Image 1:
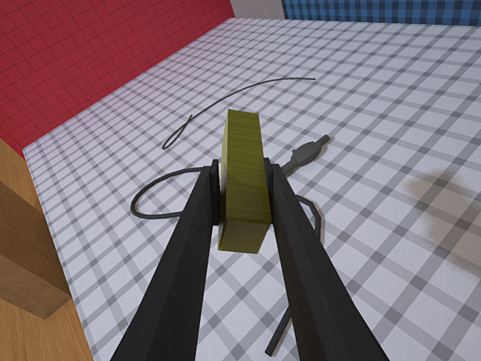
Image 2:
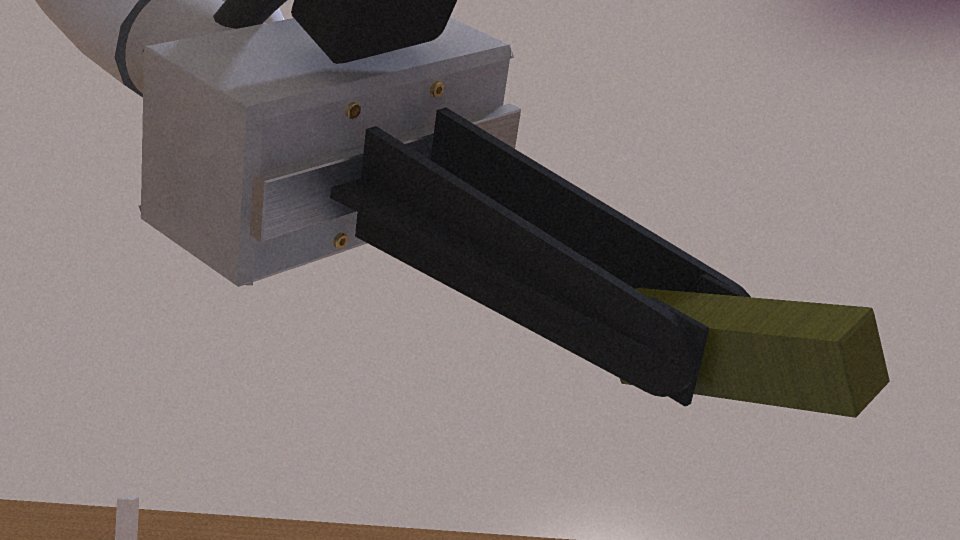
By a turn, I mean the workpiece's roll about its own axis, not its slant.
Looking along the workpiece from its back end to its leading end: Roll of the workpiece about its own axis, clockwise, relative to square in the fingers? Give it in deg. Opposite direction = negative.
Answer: +12
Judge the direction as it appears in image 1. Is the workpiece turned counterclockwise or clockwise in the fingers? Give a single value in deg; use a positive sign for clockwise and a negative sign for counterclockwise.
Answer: +12
